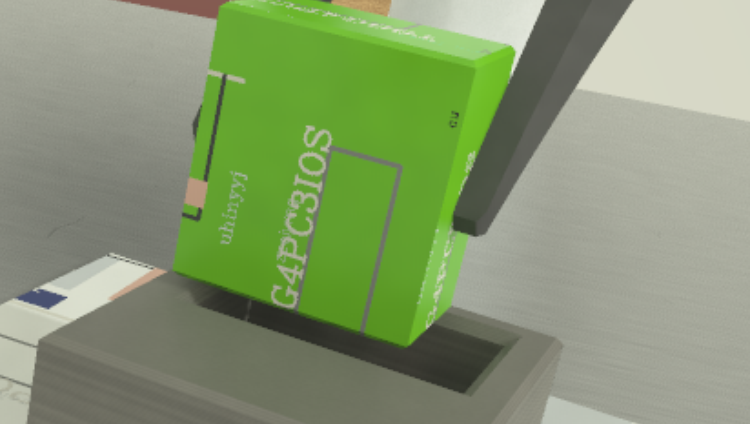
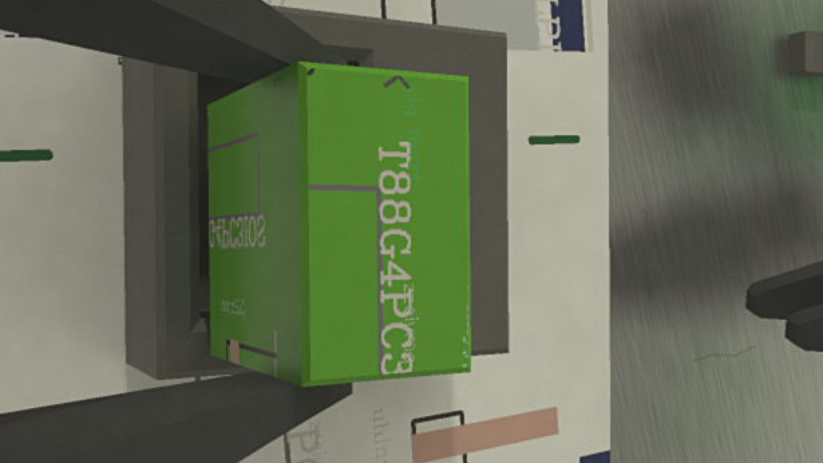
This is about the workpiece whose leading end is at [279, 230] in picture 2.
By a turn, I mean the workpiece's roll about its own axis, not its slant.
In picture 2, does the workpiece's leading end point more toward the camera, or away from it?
Away
